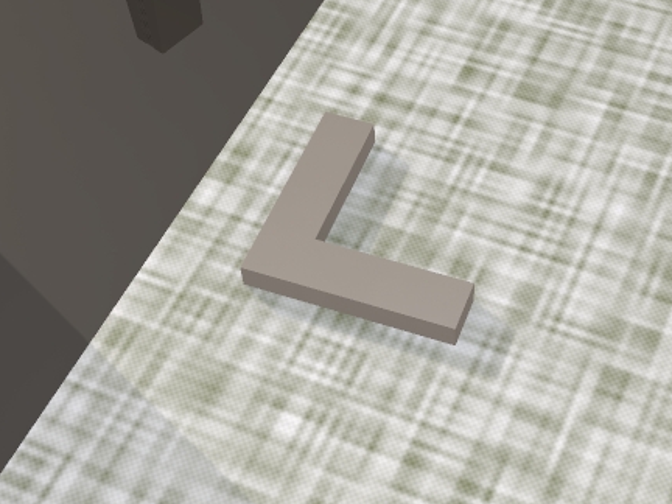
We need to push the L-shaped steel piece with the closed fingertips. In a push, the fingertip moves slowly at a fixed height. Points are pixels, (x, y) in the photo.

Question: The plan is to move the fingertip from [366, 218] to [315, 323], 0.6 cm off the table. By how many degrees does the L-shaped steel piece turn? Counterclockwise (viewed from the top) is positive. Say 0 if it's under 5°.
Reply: -20
